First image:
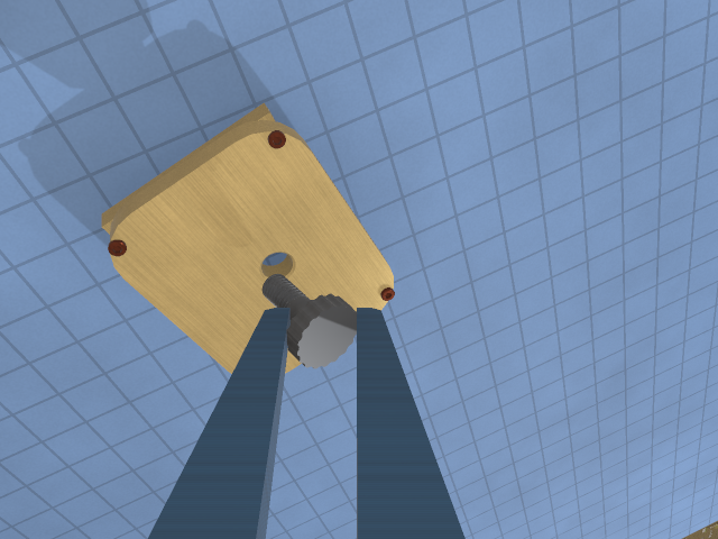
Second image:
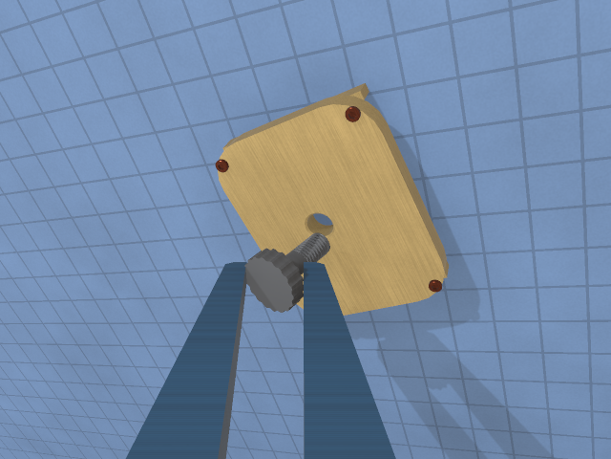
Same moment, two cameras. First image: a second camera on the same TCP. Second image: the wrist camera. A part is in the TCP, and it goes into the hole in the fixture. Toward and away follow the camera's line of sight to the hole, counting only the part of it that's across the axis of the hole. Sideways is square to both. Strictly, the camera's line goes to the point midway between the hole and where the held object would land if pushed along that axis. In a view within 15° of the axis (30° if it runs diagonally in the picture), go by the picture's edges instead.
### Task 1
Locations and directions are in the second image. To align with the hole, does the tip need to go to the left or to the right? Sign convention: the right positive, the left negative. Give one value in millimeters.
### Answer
-2.9
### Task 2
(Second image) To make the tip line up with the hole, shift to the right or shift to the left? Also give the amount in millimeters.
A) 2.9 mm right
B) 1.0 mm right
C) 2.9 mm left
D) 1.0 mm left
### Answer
C
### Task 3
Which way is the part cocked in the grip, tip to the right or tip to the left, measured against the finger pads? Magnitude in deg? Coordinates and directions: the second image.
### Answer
Right, 37°
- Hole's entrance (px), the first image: (277, 267)
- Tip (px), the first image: (273, 285)
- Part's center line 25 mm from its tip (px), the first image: (324, 333)
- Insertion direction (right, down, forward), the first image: [-0.31, -0.56, 0.77]
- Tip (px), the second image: (320, 242)
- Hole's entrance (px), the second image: (319, 226)
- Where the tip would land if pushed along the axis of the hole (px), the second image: (328, 228)
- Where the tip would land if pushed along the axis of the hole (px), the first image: (267, 268)
